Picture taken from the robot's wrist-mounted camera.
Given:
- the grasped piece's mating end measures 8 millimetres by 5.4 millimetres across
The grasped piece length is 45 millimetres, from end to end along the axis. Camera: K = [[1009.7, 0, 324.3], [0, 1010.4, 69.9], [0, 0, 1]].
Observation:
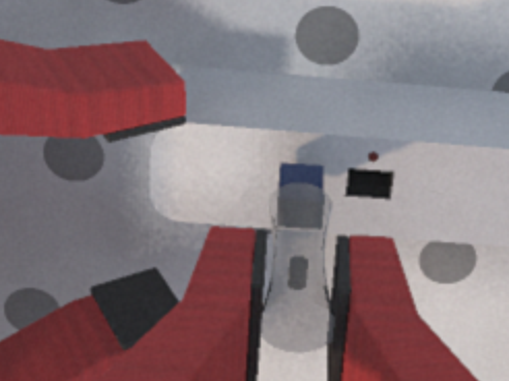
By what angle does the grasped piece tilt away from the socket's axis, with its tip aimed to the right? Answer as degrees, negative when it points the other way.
0
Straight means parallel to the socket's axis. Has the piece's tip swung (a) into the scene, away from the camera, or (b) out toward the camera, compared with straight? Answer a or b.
a
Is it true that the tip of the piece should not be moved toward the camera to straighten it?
No
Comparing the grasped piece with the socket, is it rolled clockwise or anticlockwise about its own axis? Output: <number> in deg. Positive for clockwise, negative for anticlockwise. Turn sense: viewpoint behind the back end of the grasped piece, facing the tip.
-1
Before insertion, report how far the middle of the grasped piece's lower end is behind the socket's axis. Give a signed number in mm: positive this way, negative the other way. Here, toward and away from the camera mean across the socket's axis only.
-3.5
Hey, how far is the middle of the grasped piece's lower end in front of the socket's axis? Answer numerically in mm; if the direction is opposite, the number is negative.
+3.5
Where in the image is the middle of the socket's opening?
(369, 183)
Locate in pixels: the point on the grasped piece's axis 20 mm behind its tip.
(299, 233)
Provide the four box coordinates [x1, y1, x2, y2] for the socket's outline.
[346, 168, 393, 198]
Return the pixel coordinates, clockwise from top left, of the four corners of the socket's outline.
(349, 168), (393, 172), (389, 198), (346, 195)
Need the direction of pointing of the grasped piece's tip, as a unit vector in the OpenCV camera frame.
[-0.01, -0.38, 0.93]
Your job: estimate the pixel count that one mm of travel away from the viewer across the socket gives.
4.7
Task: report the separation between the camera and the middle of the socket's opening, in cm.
19.1 cm
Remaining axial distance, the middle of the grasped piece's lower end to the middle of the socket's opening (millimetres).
2.5 mm
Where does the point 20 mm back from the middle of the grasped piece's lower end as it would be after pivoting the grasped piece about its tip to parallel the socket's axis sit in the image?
(299, 236)
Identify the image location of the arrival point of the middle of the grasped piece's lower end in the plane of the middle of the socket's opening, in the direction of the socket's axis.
(301, 169)
